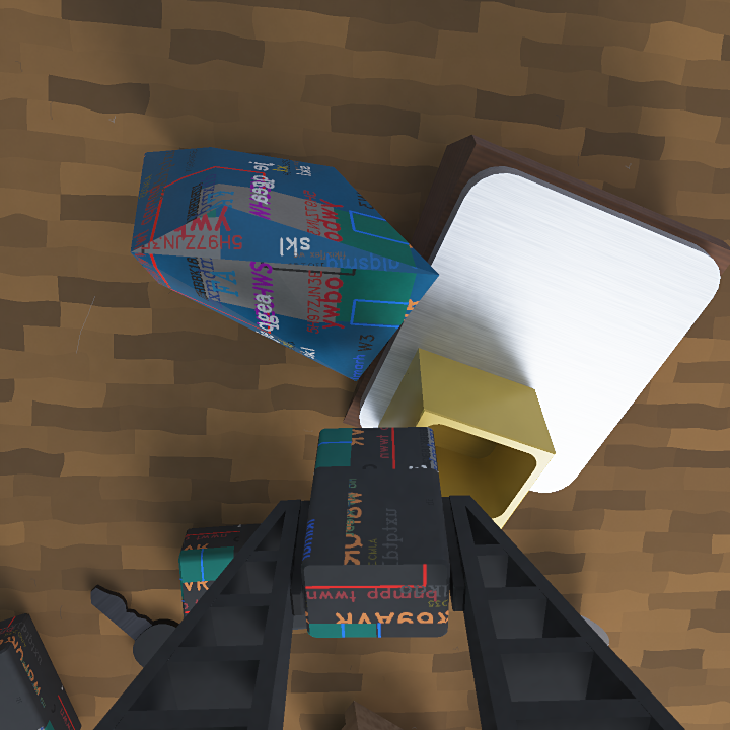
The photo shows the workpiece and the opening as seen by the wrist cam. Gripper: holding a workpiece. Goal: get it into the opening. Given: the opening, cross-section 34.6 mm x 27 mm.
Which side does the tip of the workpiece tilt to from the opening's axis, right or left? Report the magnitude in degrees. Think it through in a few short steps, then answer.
Tip at (377, 460)
30 mm back along its center line: (376, 540)
If it were straight, that would be at (376, 548)
The difference has a component of 1.5 px right
At about 4.41 px/mm, that's 1.5 / 4.41 = 0.3 mm
Its rear end leans asin(0.3 / 30) = 1° that way, so its tip points left
So: Left, 1°

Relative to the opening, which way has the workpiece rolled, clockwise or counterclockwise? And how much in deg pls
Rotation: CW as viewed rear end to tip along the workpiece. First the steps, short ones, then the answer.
Across its tip, its midline runs from (324, 461) to (430, 460)
Matched to the opening, that would run from (327, 443) to (425, 477)
So it's rolled about 23° counterclockwise
So: Counterclockwise, 23°

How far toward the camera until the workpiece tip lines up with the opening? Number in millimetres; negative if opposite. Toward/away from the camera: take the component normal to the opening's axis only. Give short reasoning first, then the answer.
Tip at (377, 460), opening at (464, 473)
Gap along the axis ≈ 8.0 mm
Pushed straight in, it lands at (377, 441)
Its miss has a component of 37.9 px toward the camera
Scale that way ≈ 2.75 px/mm
Offset = 37.9 / 2.75 = 13.8 mm
So: -13.8

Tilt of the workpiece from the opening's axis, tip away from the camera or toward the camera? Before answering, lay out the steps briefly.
If it were straight, the workpiece would be seen about 41° from end-on
It's seen about 36° from end-on
Its rear end leans 41 - 36 = 5° toward the camera, so its tip points away from the camera
So: Away
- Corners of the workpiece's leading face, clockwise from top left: (321, 429), (430, 427), (429, 490), (326, 492)
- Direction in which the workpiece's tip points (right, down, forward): [0.02, -0.47, 0.88]
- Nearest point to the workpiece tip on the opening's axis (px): (467, 493)
